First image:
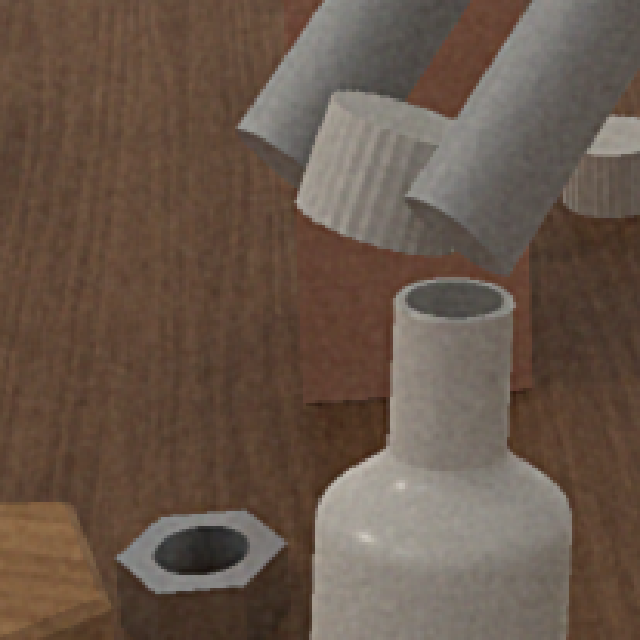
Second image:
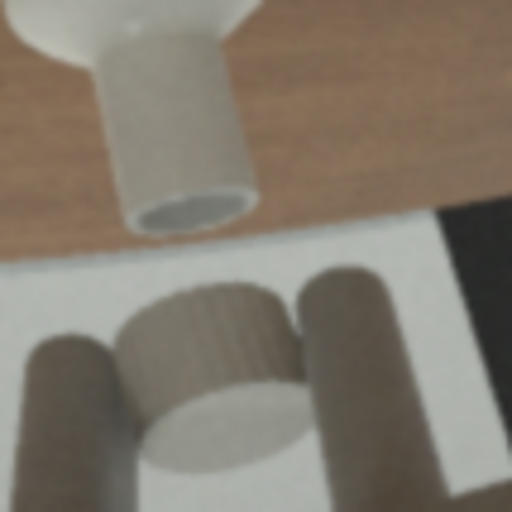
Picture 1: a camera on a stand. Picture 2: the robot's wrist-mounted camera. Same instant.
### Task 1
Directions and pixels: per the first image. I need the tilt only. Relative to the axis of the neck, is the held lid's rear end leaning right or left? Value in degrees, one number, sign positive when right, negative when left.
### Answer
+16

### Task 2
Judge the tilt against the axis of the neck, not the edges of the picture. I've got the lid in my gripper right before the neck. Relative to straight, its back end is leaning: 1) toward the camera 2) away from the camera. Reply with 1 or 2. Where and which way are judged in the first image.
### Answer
2

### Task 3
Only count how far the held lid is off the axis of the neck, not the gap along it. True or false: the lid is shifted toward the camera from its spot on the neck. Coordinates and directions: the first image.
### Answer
True

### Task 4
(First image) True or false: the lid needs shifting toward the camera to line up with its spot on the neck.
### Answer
False
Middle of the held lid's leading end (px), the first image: [374, 225]
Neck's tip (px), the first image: [454, 299]
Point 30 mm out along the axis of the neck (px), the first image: [466, 23]
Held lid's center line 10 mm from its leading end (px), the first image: [406, 133]
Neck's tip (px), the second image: [193, 213]
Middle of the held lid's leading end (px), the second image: [199, 332]
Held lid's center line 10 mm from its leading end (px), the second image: [228, 417]
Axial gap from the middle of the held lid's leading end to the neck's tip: 9 mm
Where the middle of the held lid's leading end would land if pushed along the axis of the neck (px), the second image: [178, 244]
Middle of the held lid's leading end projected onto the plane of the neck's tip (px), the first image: [371, 311]

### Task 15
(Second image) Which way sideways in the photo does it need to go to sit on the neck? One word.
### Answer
right

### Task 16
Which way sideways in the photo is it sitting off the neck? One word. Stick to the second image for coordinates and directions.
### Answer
left

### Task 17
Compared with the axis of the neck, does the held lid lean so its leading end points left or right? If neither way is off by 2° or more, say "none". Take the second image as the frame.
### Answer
Left

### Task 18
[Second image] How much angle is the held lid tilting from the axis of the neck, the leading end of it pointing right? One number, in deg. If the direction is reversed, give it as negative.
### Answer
-4
